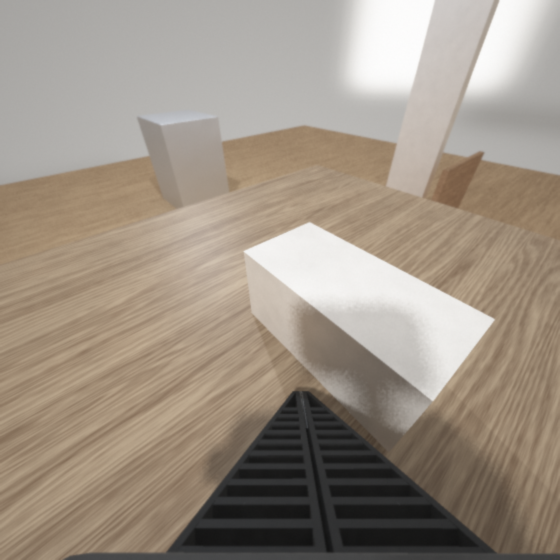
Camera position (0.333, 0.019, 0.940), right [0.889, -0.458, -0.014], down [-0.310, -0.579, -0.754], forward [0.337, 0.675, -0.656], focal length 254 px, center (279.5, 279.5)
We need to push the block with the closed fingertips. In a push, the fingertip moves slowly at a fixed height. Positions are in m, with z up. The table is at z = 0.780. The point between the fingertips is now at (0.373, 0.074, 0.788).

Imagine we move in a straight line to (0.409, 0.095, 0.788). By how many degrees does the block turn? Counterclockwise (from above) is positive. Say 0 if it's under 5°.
0
